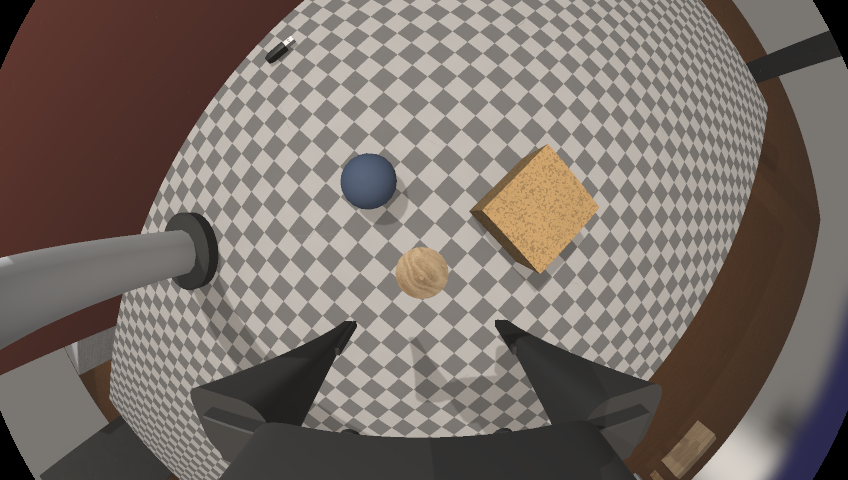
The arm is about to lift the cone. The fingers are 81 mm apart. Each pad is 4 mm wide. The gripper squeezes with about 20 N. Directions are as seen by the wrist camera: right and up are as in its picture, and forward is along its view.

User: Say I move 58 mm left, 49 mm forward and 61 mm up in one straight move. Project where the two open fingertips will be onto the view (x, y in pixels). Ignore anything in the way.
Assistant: (299, 225) and (401, 223)

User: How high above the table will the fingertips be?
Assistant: 49 mm

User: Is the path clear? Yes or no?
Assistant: Yes
